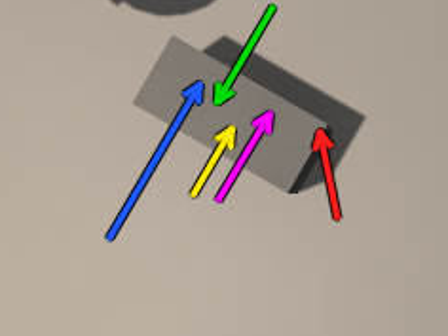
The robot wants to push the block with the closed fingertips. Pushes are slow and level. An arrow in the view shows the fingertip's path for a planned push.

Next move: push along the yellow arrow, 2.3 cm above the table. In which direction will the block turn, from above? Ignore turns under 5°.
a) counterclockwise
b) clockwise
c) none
c

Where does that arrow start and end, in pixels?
From (193, 194) to (231, 129)
